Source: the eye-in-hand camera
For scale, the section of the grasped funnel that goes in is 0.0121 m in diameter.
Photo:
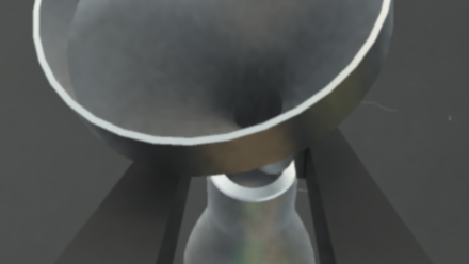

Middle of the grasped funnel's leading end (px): (273,152)
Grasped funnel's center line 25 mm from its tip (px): (254,100)
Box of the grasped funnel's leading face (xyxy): [252, 132, 294, 173]
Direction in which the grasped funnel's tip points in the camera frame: [0.17, 0.59, 0.79]
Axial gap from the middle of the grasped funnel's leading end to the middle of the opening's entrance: 6.0 mm
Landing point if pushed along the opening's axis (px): (272,168)
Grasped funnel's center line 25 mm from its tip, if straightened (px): (278,75)
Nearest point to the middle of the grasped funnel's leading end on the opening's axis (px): (253,143)
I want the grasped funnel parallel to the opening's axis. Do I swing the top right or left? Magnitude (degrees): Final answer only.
10 degrees right
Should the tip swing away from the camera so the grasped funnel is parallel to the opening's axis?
No
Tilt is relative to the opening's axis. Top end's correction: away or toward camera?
away
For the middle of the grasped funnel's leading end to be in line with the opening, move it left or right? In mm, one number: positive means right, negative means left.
-4.5
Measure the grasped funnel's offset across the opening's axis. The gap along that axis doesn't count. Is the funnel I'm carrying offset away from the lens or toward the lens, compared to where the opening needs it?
It's offset toward the lens.
